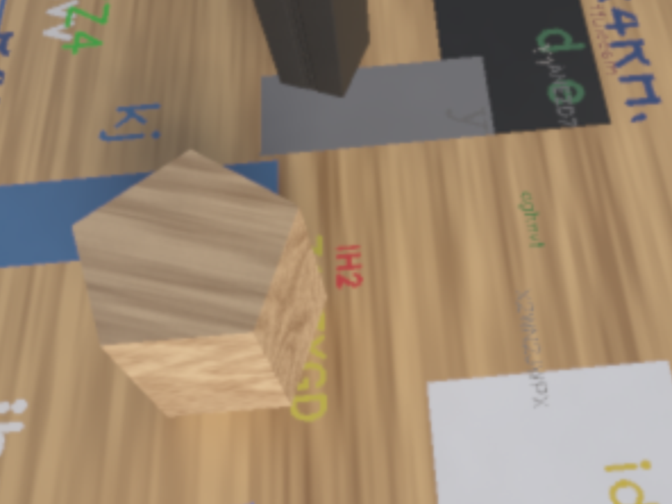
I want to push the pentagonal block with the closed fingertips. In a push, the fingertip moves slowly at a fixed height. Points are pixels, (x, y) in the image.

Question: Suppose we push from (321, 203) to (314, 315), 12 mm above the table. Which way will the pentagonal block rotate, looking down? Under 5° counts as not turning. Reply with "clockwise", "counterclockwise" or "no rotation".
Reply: clockwise

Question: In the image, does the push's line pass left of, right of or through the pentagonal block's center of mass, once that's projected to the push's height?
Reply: Right of it

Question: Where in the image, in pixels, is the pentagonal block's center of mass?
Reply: (210, 294)
